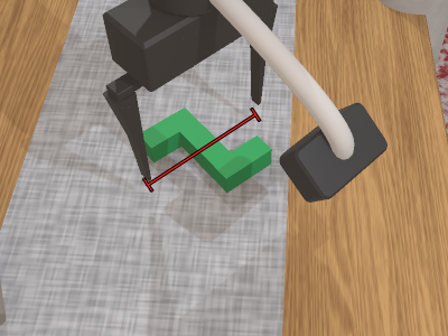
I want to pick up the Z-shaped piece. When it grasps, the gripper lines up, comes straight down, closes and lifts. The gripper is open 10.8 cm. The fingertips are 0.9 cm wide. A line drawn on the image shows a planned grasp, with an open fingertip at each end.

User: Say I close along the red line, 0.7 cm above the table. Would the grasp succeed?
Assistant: Yes
